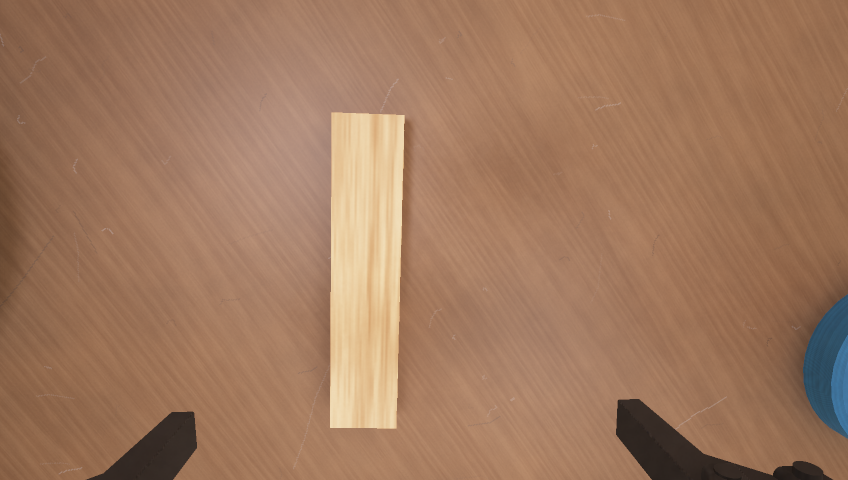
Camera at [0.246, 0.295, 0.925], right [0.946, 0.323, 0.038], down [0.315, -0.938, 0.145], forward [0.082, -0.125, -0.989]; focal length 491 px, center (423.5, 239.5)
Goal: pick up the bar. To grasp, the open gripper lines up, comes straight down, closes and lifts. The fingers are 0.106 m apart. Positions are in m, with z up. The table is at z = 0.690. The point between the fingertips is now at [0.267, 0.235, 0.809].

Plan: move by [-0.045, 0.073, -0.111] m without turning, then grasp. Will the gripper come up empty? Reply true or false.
false
